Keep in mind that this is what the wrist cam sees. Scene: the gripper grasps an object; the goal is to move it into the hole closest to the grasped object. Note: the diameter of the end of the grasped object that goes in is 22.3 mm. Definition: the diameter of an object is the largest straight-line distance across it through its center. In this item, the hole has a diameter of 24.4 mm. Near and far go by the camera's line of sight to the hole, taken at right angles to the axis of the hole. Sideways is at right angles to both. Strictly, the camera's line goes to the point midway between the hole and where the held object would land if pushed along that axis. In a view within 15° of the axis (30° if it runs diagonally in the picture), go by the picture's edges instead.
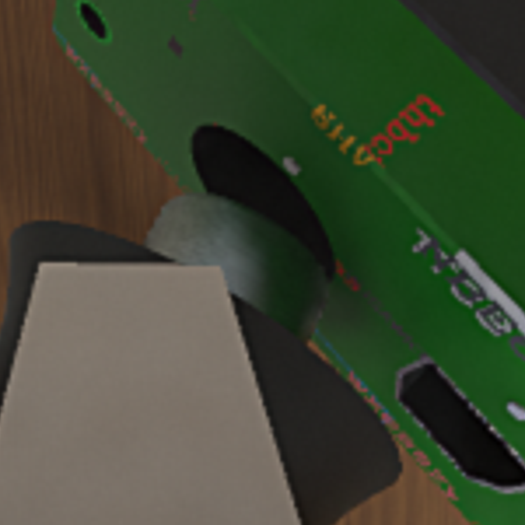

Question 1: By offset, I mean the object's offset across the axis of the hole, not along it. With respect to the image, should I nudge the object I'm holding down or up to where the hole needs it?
up
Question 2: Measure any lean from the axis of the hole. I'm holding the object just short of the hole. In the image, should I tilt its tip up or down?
Down
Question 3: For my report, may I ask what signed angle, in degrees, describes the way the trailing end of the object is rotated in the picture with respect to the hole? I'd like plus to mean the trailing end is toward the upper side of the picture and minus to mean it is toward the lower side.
-18°
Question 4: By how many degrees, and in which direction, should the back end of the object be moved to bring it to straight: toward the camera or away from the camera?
4°, away from the camera
